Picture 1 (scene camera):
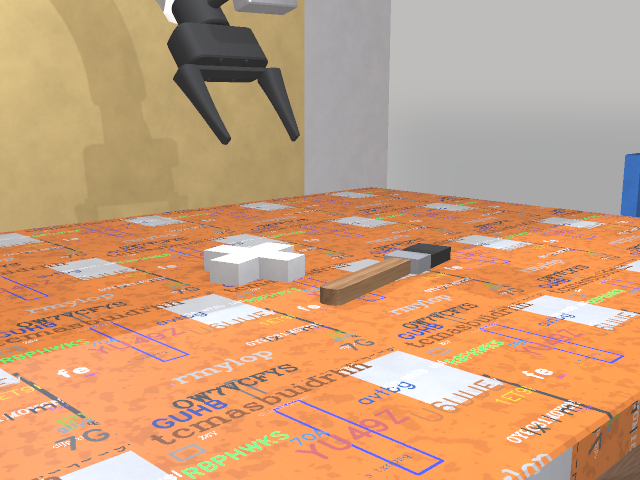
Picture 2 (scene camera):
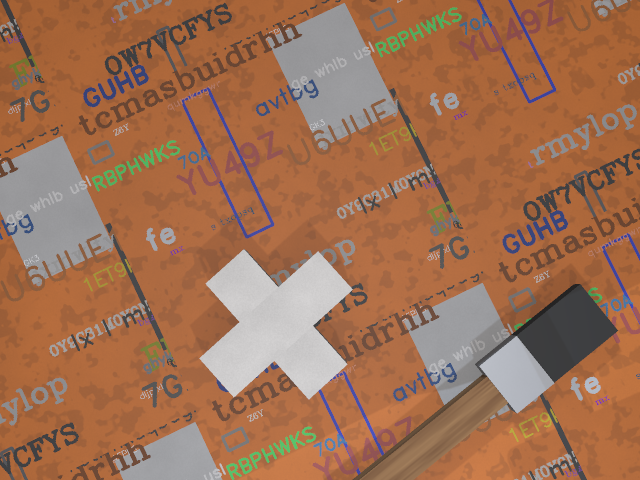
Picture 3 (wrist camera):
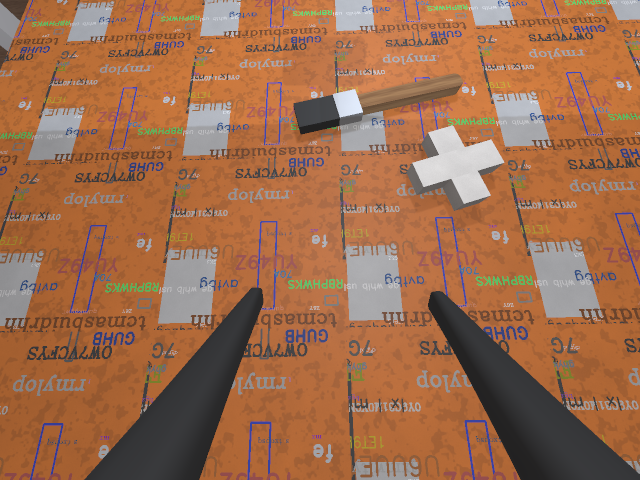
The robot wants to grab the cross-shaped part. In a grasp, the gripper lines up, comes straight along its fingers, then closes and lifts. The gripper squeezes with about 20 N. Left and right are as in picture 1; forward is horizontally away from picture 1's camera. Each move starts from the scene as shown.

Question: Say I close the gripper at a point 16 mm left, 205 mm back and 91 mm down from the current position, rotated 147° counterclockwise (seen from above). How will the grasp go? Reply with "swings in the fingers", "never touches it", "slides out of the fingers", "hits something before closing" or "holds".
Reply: hits something before closing

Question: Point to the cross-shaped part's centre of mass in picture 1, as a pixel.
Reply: (253, 262)

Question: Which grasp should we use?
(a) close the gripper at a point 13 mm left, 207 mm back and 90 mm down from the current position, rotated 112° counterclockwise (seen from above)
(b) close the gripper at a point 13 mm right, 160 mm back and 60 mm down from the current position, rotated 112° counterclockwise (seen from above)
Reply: (a)

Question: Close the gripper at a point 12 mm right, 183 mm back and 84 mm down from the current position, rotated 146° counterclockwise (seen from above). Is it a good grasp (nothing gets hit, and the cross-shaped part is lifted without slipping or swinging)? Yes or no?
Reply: No

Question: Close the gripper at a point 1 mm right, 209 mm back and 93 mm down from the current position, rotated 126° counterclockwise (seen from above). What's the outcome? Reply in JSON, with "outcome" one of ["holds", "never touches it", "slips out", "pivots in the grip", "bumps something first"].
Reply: {"outcome": "holds"}

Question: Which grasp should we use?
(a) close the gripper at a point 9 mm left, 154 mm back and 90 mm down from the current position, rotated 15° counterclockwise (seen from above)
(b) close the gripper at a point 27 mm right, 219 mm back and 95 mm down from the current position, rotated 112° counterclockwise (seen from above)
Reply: (a)

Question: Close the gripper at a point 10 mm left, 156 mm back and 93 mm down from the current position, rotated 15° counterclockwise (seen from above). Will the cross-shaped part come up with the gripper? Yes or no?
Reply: Yes

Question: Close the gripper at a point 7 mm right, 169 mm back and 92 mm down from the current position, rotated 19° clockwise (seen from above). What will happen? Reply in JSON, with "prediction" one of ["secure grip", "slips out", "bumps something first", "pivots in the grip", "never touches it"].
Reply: {"prediction": "secure grip"}

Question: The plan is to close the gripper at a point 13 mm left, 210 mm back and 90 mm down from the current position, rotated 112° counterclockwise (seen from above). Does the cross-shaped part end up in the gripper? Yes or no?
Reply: Yes
